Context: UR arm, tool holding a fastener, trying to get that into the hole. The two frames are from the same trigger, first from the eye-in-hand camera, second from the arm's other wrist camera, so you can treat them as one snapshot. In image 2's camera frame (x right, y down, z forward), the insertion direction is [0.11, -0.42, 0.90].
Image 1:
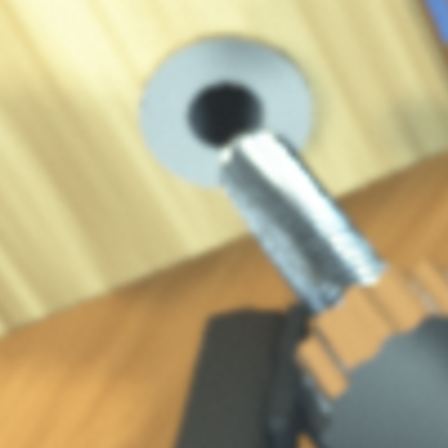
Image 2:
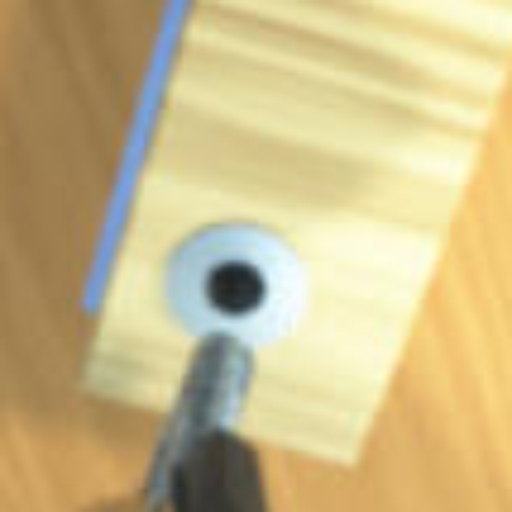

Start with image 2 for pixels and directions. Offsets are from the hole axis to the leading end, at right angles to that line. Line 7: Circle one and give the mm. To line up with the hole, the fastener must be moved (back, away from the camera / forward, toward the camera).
Forward, toward the camera, 3.0 mm

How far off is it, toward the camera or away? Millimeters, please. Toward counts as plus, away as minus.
-3.0 mm

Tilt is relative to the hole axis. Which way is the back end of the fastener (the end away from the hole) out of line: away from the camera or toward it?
Away from the camera

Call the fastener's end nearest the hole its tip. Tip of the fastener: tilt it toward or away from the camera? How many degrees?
Away, 15°

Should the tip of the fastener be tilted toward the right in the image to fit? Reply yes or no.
no

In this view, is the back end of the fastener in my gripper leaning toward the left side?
Yes
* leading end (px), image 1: [255, 164]
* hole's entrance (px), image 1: [226, 116]
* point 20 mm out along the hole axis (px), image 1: [234, 225]
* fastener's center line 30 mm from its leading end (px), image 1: [385, 341]
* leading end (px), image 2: [226, 354]
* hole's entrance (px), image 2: [235, 288]
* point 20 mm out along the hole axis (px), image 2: [224, 364]
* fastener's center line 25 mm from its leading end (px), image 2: [173, 501]
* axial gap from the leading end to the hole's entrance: 12.2 mm
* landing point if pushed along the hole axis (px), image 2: [232, 308]
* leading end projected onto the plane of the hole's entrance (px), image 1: [249, 101]

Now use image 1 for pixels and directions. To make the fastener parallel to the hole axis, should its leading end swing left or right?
right

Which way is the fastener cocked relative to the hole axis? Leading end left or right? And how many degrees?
left, 17°
